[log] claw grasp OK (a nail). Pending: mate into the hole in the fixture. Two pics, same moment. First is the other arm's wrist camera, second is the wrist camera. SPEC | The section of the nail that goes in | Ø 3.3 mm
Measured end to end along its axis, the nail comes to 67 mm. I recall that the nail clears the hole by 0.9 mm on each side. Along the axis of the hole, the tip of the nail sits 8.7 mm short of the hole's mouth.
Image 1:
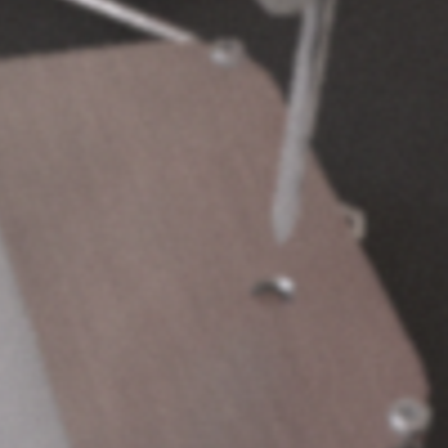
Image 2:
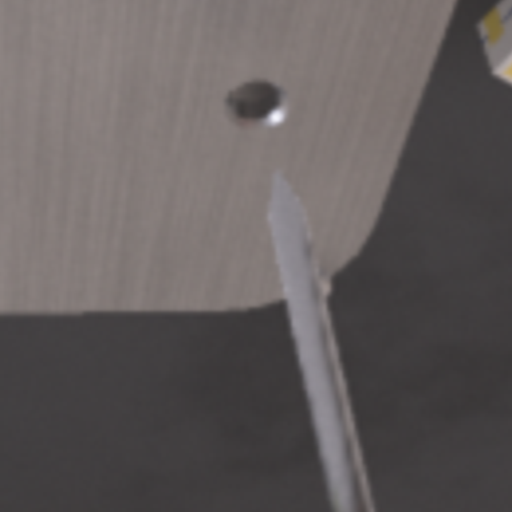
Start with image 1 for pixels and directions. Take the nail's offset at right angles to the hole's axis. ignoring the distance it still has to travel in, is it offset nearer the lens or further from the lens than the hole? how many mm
further from the lens, 1 mm

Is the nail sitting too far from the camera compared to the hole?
Yes

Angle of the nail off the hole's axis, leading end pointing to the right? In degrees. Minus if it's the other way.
1
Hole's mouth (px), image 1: [272, 292]
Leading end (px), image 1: [280, 244]
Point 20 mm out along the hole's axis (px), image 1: [291, 189]
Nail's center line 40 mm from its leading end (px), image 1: [317, 19]
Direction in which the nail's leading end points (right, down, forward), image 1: [-0.04, 0.77, 0.64]
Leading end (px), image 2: [277, 172]
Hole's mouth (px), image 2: [256, 105]
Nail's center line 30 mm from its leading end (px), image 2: [340, 454]
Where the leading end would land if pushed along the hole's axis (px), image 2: [260, 99]
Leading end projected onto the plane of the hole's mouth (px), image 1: [272, 288]
